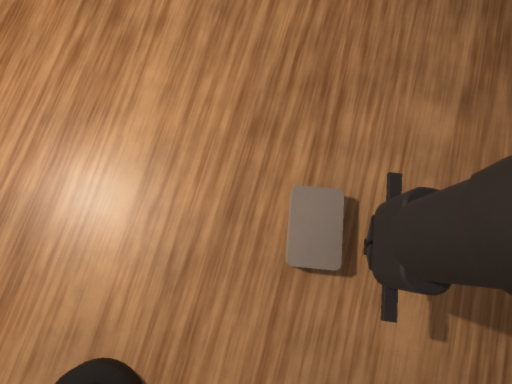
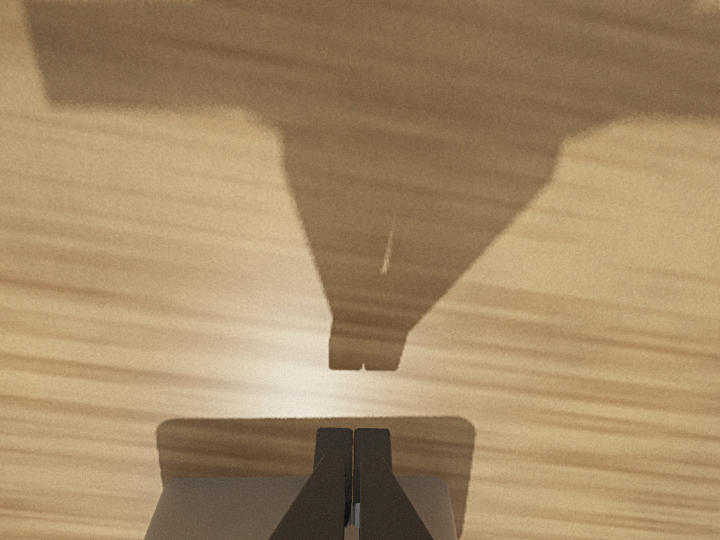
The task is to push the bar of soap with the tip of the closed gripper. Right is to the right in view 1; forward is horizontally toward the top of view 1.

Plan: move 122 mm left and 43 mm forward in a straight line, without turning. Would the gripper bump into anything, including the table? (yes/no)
yes
